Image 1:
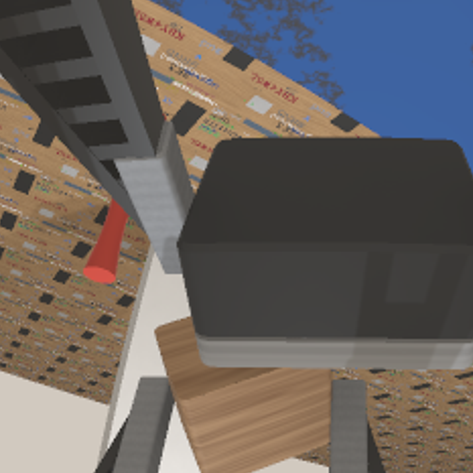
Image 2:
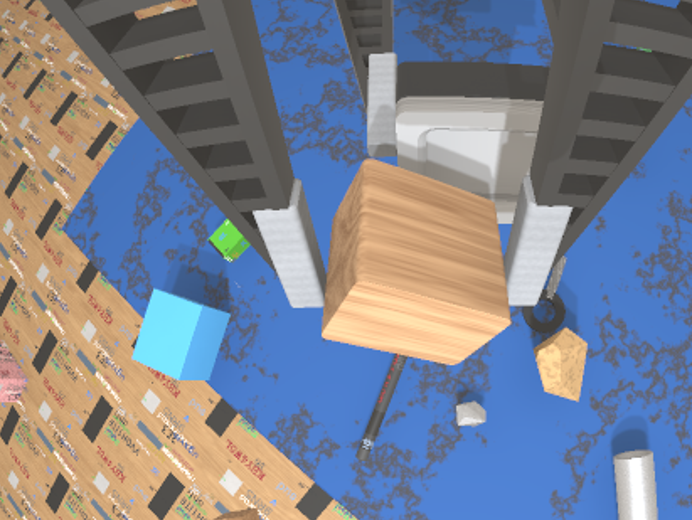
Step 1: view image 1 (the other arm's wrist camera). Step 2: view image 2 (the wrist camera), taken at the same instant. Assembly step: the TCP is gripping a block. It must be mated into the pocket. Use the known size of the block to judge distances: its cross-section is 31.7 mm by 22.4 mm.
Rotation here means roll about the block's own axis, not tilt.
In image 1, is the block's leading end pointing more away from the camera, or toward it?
toward
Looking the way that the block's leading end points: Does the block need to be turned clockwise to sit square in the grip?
no
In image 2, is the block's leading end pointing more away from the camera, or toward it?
away
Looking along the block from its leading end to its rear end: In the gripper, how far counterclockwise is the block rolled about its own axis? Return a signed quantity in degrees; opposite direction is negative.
+26
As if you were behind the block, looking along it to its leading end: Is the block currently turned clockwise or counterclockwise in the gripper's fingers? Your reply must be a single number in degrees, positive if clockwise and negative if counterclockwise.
+26
